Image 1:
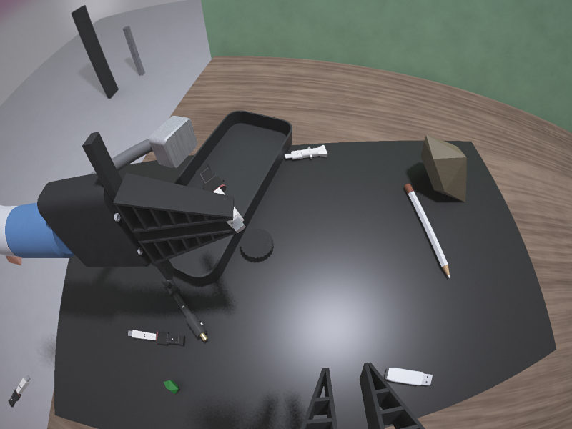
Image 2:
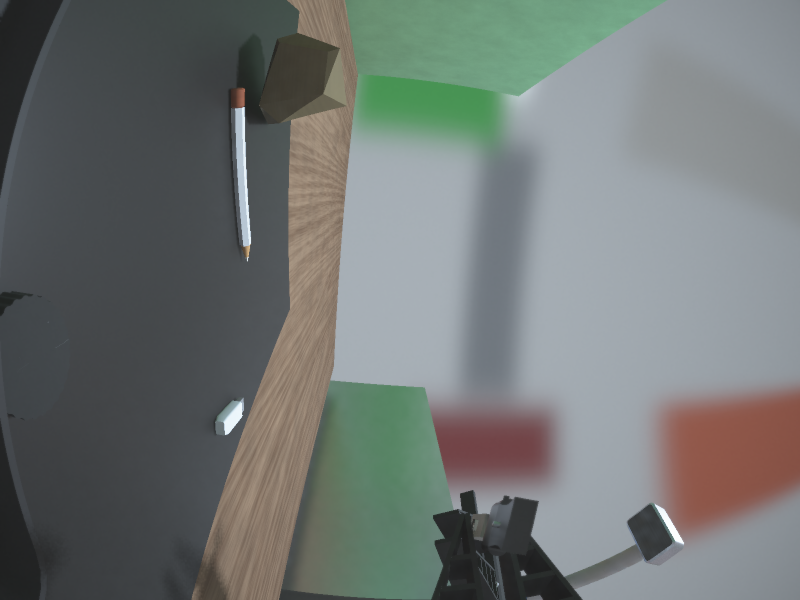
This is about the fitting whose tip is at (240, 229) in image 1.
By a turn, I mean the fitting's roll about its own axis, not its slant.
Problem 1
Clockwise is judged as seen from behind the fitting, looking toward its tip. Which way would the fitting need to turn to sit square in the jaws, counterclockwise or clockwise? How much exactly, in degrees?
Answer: 20 degrees counterclockwise

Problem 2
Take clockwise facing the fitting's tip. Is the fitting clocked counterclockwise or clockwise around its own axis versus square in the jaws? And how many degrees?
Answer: 20 degrees counterclockwise

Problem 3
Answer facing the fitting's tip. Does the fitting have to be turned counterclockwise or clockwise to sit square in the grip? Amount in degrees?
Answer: 20 degrees clockwise

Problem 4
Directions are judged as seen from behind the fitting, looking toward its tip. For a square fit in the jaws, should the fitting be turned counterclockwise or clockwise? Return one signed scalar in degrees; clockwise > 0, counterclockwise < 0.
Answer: -20

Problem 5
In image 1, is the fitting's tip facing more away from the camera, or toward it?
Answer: toward
